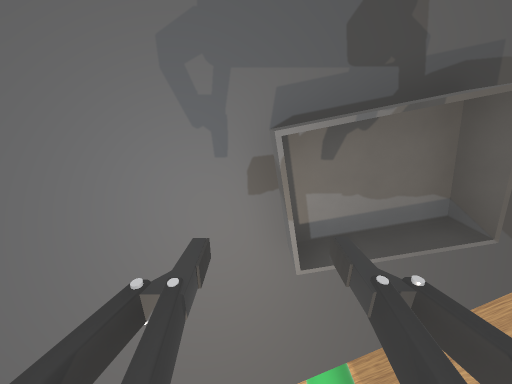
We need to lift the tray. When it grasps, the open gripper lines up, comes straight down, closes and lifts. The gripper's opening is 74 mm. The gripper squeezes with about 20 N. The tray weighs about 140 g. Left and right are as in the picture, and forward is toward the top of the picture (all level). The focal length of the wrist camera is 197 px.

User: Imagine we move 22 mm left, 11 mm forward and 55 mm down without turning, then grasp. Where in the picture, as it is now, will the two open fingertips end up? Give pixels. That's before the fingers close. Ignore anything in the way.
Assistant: (196, 199) and (282, 198)

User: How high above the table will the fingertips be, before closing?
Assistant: 22 mm

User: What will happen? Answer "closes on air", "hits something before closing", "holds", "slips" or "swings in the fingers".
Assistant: hits something before closing
